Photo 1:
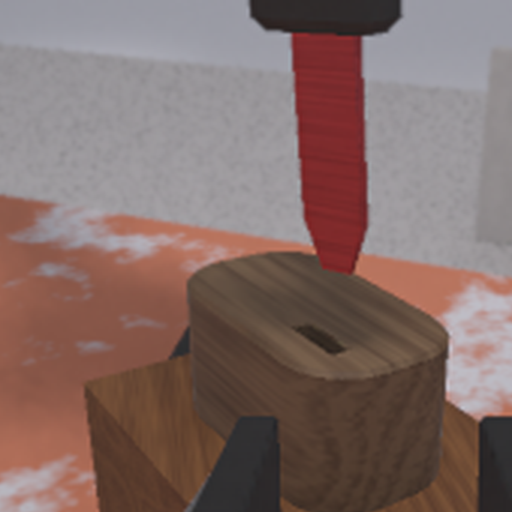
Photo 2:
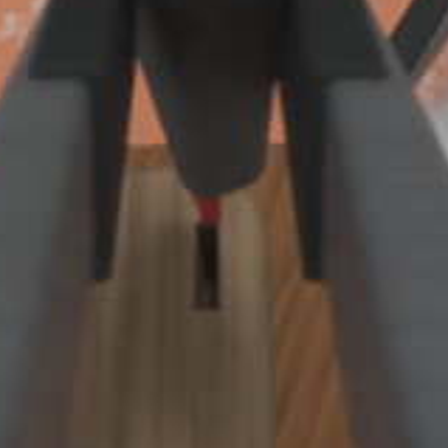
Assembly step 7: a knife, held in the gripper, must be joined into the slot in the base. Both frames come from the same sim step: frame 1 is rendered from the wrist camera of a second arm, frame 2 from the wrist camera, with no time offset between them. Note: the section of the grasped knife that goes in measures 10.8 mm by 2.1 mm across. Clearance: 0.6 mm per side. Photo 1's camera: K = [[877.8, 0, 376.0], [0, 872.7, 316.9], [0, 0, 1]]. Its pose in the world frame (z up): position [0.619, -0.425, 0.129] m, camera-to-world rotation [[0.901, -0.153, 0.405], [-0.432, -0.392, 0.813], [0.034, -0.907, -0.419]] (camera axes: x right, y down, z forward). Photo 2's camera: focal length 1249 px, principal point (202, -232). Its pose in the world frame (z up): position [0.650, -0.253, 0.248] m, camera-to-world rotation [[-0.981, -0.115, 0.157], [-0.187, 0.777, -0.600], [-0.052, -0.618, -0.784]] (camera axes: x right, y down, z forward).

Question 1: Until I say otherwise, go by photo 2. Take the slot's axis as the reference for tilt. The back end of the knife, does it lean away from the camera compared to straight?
No

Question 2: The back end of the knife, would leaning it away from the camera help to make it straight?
Yes

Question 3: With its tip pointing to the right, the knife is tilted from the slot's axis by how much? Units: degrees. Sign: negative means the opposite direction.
-3

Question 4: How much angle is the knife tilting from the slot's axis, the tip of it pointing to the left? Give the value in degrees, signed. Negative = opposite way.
3

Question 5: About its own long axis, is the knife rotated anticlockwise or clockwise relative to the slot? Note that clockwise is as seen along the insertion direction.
anticlockwise

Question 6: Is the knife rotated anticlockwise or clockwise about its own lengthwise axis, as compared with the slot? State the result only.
anticlockwise

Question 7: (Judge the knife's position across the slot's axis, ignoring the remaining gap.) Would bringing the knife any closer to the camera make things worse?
No

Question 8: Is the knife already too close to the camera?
No

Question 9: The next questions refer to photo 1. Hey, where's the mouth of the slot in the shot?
(320, 337)

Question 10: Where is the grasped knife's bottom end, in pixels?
(338, 270)

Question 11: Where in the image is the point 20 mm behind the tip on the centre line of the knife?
(331, 143)

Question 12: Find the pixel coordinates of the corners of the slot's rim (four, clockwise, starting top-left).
(292, 326), (309, 322), (349, 349), (332, 354)

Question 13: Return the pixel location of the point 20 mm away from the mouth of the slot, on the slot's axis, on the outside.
(321, 222)

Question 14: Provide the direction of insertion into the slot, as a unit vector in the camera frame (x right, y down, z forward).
[-0.03, 0.91, 0.42]

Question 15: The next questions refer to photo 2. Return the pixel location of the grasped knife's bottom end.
(198, 202)

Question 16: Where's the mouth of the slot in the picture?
(206, 264)

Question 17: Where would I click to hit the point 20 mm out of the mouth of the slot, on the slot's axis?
(198, 217)

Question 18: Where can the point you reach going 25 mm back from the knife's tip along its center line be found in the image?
(198, 137)

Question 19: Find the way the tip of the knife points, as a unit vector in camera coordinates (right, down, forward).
[0.00, 0.59, 0.81]

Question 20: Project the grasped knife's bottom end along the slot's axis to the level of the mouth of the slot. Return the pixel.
(203, 234)

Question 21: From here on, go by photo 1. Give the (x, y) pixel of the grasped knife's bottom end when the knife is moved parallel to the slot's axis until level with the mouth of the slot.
(336, 346)
